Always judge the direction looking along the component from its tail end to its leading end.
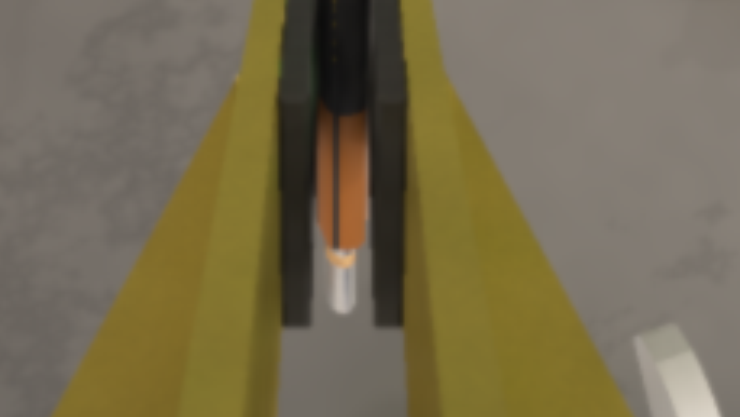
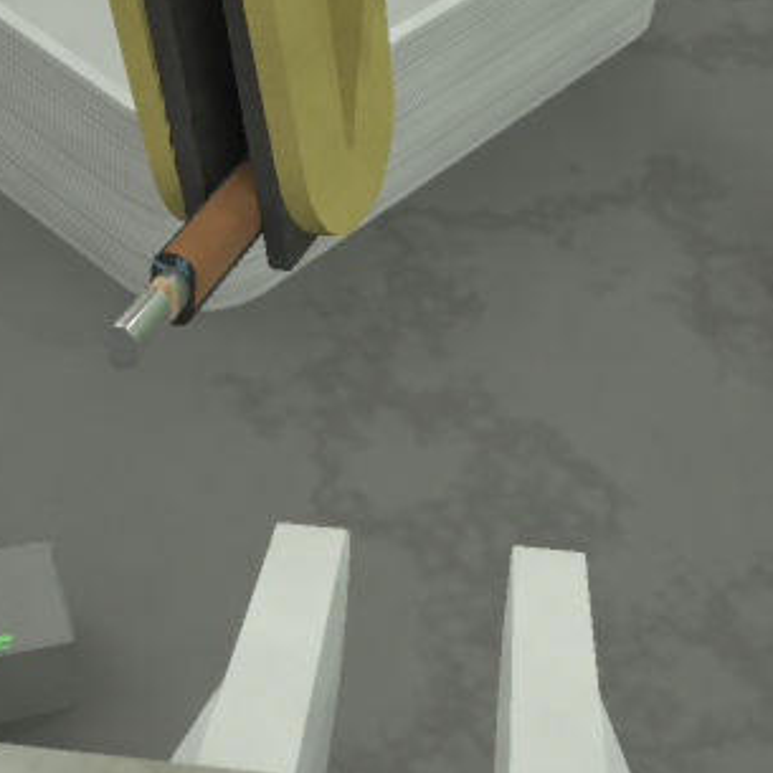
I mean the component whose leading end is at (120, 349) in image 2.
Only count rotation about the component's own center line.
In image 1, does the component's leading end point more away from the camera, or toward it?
away

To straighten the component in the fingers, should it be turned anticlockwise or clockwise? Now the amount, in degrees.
17 deg clockwise
